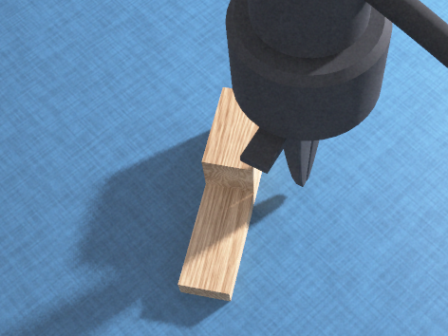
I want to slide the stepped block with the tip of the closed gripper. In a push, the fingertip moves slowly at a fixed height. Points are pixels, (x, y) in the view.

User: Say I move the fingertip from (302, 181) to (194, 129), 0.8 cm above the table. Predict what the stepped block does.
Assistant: It slides, and turns counterclockwise by about 40° (seen from above).
